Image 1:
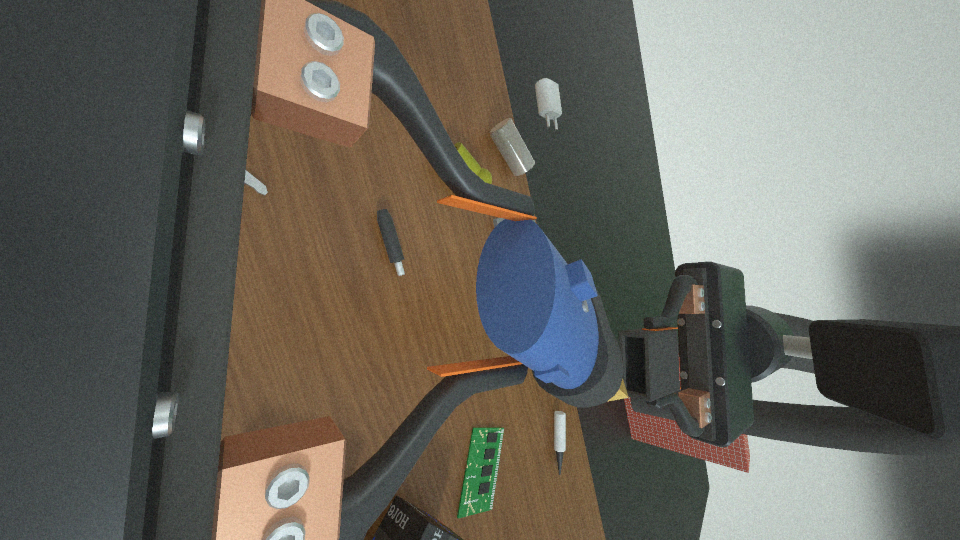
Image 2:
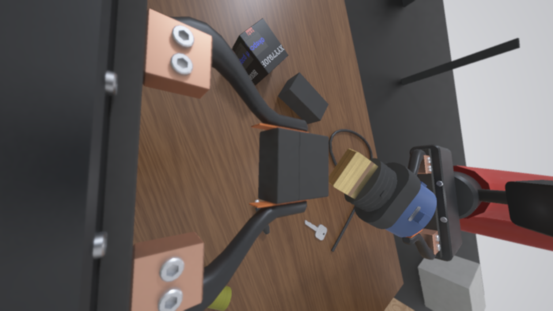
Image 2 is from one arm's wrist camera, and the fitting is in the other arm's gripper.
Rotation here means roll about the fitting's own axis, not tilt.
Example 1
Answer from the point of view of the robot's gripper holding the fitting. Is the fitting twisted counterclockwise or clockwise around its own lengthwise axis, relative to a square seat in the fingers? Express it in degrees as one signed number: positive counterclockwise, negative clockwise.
26
